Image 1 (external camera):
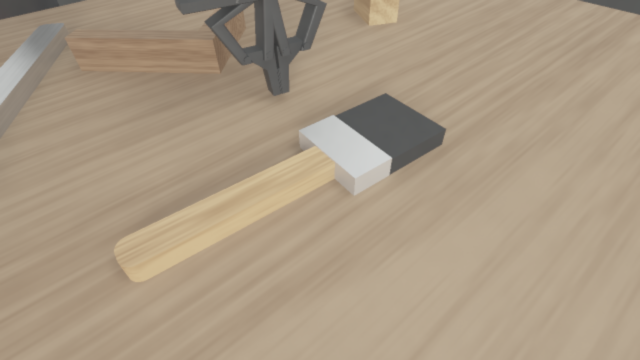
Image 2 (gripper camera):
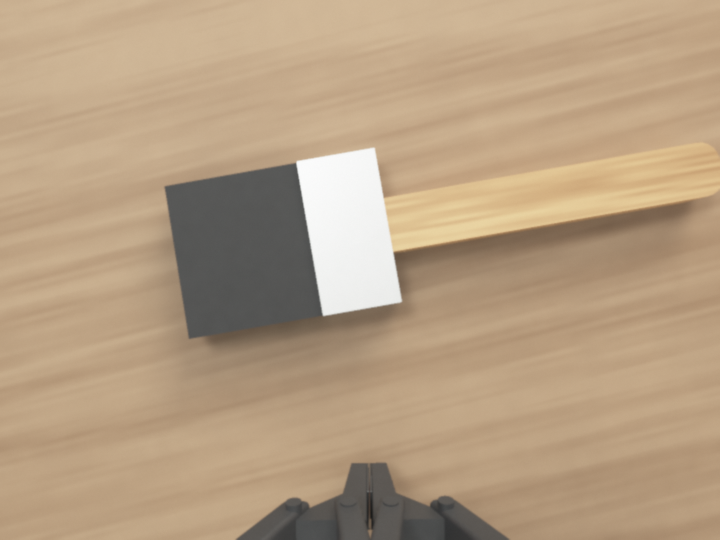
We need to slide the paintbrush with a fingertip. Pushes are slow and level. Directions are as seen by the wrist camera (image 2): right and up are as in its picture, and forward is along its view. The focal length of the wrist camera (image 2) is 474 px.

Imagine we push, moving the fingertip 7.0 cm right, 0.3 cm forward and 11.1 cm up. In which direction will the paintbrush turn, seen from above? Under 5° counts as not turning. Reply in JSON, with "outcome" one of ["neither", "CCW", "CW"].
{"outcome": "CCW"}

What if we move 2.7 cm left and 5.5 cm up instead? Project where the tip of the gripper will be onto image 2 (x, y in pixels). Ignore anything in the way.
(290, 317)

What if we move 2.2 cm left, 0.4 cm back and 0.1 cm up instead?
(302, 481)

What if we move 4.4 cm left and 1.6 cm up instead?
(238, 432)
